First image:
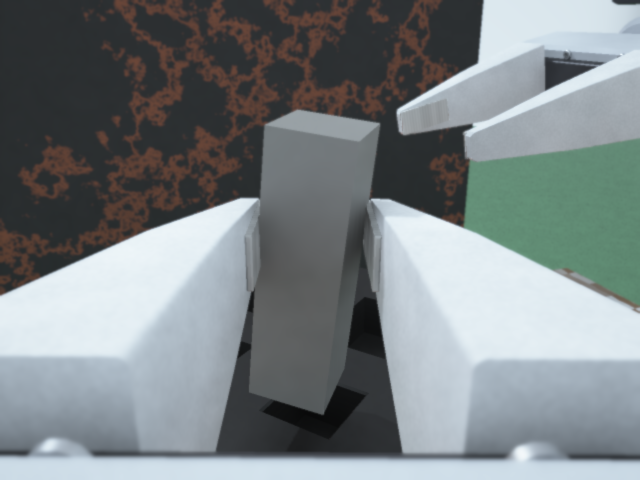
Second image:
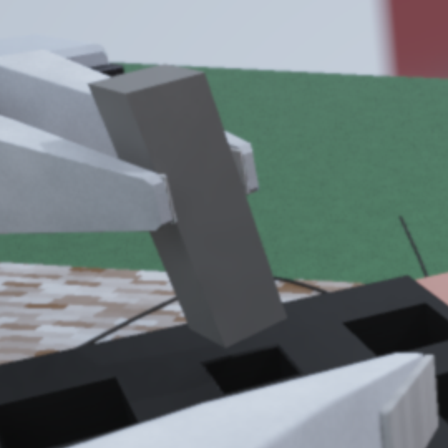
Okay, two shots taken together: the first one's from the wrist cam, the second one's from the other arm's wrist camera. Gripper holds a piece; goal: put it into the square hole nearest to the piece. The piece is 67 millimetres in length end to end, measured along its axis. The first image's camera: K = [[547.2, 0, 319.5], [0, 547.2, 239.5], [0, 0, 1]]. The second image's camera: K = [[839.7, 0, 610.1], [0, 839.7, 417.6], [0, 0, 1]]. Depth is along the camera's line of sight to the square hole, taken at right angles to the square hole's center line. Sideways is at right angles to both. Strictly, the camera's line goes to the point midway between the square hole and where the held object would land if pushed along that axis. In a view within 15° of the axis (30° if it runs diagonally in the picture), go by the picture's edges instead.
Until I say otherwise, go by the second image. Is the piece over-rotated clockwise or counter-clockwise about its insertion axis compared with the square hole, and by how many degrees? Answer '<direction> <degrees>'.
counter-clockwise 14.0

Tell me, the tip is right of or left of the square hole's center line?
Left

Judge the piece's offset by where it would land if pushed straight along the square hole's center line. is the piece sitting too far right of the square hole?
no

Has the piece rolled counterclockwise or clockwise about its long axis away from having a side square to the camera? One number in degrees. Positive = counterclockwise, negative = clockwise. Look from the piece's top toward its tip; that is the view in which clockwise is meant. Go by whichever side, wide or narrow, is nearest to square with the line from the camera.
22.3

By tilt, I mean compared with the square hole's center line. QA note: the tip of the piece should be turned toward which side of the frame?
Left

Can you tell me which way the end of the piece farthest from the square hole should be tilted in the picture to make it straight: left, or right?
Right

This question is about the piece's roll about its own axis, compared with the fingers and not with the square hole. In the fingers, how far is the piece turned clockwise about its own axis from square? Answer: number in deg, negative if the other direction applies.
17.5

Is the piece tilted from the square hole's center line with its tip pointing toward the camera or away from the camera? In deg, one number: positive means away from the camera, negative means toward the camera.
1.5

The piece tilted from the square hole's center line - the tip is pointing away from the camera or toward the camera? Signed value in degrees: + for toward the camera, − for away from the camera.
-1.5

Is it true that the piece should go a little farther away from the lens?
No

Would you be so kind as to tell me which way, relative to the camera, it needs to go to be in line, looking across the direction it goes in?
Toward the camera
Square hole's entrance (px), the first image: (315, 401)
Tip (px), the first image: (298, 379)
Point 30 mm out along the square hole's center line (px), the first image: (313, 304)
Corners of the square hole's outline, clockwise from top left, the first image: (261, 410), (304, 371), (366, 393), (328, 437)
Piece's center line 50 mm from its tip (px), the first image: (317, 199)
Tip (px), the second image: (238, 323)
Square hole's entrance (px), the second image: (251, 367)
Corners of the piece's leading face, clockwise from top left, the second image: (189, 328), (250, 300), (287, 317), (225, 348)
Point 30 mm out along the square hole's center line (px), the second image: (230, 268)
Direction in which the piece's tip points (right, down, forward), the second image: [0.07, 0.80, 0.59]
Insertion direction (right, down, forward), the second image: [-0.04, 0.85, 0.53]
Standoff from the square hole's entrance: 11 mm
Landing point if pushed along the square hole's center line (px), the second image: (245, 357)
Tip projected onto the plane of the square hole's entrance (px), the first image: (299, 415)
